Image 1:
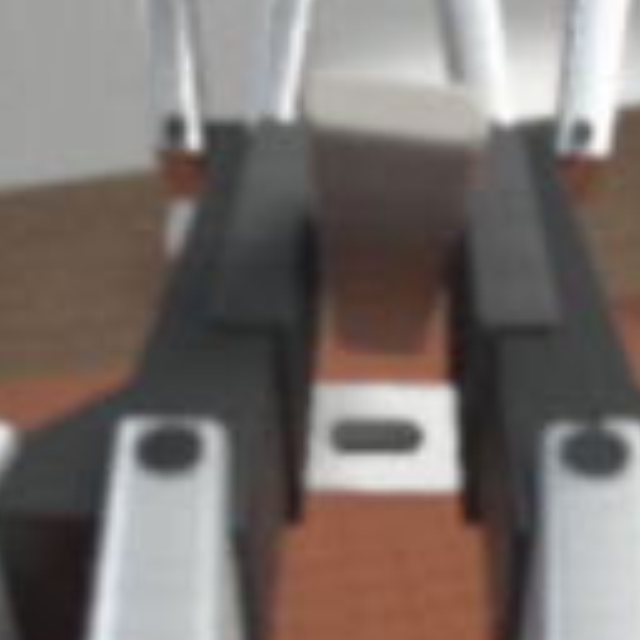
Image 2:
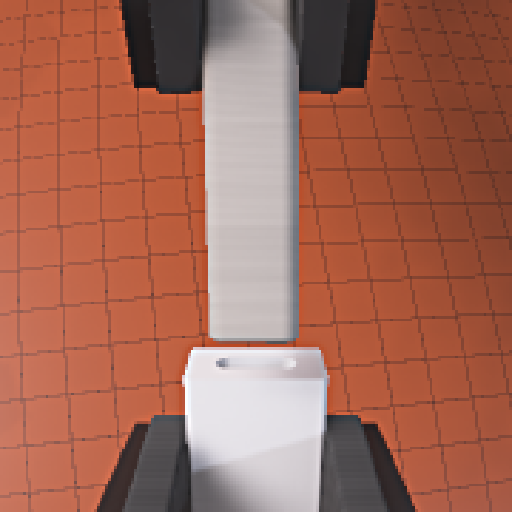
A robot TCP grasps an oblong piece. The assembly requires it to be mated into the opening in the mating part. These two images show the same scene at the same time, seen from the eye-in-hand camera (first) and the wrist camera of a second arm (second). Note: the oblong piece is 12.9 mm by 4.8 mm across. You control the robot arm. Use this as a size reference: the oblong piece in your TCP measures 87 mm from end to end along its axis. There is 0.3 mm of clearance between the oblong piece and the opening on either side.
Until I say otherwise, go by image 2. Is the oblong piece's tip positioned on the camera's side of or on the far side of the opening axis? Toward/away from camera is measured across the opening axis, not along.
camera's side
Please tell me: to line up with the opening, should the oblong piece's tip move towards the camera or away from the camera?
away
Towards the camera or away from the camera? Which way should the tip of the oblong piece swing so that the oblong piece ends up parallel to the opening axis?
away
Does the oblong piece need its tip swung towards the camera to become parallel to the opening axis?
no
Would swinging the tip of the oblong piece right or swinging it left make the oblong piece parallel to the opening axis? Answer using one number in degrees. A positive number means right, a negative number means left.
-1
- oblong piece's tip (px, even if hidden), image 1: (378, 338)
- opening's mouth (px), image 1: (376, 437)
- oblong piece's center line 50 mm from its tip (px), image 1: (384, 247)
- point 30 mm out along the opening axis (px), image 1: (375, 395)
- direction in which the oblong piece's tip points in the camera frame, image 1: [-0.02, 0.36, 0.93]
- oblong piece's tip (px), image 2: (254, 340)
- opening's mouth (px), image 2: (256, 363)
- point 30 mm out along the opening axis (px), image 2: (256, 180)
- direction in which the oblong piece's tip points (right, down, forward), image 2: [0.01, 0.93, 0.37]
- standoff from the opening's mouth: 8.1 mm
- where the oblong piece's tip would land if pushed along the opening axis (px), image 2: (254, 391)
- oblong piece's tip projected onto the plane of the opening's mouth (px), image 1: (378, 352)
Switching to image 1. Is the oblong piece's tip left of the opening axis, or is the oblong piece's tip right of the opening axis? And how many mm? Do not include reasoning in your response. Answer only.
right, 0.4 mm
